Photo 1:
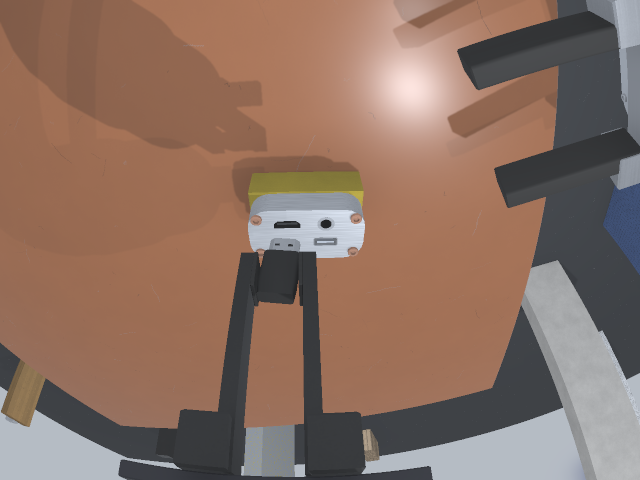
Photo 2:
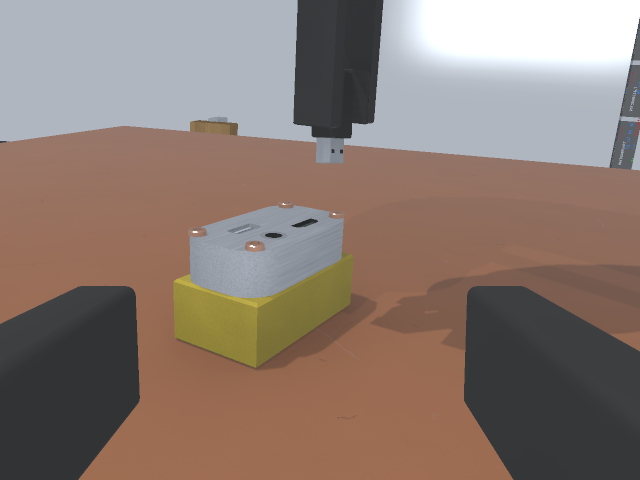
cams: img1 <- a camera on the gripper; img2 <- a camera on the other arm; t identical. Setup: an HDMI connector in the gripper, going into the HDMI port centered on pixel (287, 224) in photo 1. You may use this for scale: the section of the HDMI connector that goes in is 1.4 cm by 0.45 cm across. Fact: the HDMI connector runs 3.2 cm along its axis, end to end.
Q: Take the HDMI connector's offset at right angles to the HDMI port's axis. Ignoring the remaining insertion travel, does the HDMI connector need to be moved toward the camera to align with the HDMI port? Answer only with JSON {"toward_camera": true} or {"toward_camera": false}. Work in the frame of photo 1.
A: {"toward_camera": false}
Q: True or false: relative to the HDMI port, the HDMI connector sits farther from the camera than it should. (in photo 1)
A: False
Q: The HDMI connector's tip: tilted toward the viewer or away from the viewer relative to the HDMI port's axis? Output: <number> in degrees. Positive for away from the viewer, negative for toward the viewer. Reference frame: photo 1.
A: -7
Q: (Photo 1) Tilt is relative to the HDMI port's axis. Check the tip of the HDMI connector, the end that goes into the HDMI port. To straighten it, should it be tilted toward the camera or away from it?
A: Away from it
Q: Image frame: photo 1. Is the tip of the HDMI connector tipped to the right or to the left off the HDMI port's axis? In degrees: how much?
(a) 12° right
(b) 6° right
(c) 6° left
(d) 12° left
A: b
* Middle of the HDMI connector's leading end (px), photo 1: [285, 241]
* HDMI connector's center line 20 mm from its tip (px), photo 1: [279, 275]
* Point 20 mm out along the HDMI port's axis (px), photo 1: [285, 250]
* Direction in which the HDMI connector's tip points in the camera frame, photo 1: [0.07, -0.74, 0.67]
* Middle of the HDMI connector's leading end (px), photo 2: [331, 163]
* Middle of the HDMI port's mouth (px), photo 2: [306, 223]
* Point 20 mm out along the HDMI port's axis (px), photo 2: [308, 171]
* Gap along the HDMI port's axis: 24 mm
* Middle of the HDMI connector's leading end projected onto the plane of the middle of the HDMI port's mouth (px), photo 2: [327, 228]
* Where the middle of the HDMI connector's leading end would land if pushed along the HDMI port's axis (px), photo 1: [287, 210]
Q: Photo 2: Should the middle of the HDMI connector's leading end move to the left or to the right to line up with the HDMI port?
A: Left
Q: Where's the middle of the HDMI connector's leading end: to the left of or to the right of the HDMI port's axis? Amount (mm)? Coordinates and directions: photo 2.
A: 8 mm right
